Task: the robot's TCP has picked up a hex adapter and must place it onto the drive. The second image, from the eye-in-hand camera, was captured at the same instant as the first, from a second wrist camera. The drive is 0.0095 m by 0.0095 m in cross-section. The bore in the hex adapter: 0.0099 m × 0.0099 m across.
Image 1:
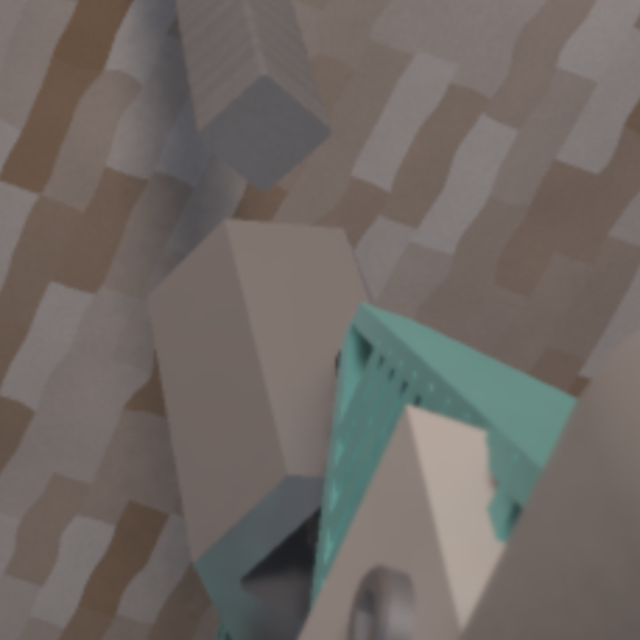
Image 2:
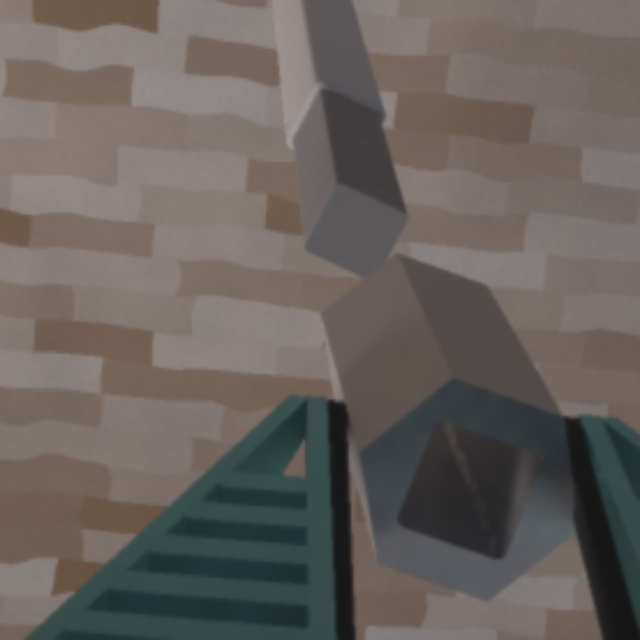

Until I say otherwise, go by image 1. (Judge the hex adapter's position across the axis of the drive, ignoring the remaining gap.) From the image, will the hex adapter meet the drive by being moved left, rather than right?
No

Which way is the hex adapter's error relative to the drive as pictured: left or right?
Left

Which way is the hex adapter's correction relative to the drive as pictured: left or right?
Right

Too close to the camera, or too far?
Too far.

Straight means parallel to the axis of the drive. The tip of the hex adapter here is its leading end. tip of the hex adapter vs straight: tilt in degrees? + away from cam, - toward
-5.2°

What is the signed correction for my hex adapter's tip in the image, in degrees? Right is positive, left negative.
2.3°

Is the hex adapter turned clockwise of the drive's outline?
No.

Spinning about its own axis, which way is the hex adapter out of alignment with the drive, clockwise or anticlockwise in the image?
It's out anticlockwise.
